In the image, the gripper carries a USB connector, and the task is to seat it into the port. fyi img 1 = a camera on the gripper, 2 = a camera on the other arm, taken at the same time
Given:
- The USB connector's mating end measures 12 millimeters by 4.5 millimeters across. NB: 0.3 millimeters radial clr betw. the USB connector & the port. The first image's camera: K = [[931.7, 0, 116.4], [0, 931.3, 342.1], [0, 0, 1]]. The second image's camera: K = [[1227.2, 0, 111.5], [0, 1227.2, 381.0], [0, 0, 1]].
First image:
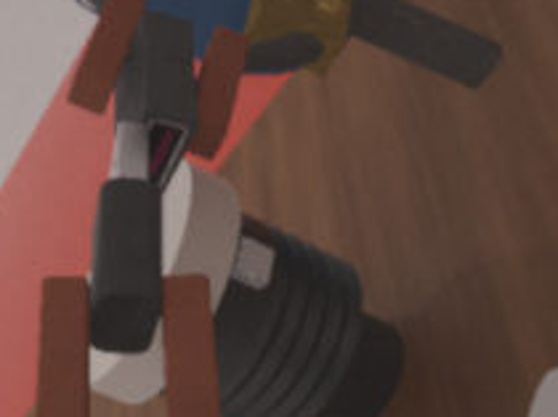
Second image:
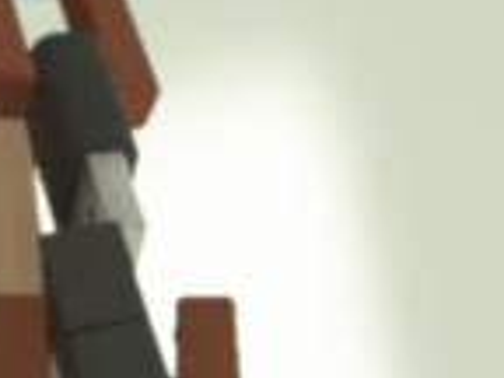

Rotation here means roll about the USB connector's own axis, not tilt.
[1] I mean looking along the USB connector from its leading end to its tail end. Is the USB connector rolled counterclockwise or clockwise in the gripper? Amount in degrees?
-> Counterclockwise, 8°
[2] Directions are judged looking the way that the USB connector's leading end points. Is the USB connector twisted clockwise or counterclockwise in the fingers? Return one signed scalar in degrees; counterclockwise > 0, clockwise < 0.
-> -8
